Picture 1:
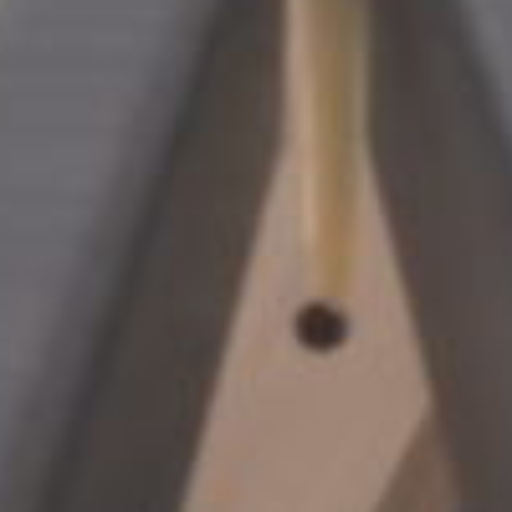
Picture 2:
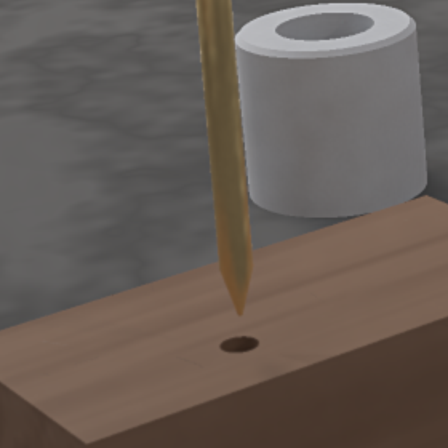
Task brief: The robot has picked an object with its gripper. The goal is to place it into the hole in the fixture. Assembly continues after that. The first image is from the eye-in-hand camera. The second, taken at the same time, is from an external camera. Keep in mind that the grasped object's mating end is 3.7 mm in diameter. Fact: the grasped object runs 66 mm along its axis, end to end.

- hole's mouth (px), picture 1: [321, 325]
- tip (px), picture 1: [335, 309]
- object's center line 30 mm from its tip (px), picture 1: [332, 70]
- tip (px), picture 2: [240, 314]
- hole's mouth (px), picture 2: [239, 344]
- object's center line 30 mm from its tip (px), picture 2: [217, 47]
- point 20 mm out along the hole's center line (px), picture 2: [222, 170]
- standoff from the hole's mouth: 4.1 mm
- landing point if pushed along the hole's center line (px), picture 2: [243, 349]
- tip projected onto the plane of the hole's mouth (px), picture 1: [337, 337]
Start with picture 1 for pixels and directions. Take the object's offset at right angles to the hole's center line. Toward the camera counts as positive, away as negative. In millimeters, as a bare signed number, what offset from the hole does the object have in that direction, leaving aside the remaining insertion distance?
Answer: 1.1
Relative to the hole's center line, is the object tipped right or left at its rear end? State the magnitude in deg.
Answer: right, 1°
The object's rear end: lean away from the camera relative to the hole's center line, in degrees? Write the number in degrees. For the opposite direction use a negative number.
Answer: -1
